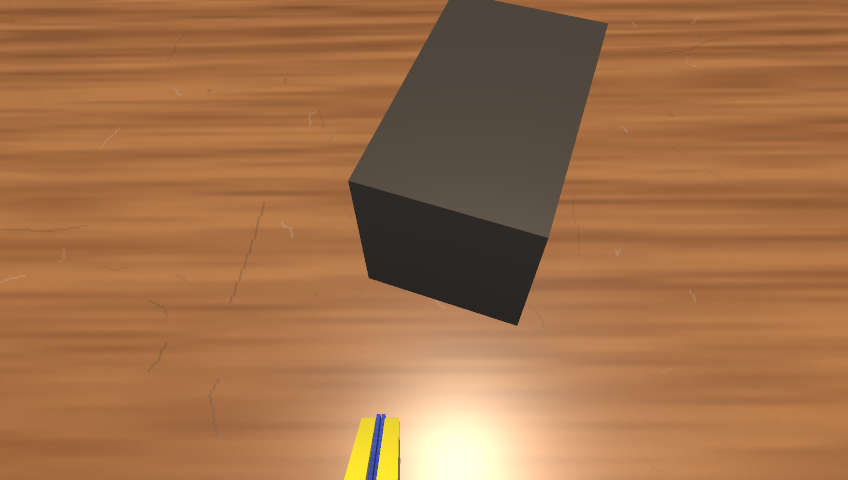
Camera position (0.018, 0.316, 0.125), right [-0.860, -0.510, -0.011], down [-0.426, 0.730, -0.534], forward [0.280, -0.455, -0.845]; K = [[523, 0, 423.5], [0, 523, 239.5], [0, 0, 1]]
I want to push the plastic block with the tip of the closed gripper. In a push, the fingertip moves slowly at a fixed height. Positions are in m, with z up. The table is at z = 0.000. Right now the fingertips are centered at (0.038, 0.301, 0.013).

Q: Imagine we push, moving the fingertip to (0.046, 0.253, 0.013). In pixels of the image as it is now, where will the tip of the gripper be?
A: (459, 246)

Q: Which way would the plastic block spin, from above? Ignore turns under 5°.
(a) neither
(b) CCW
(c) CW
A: a
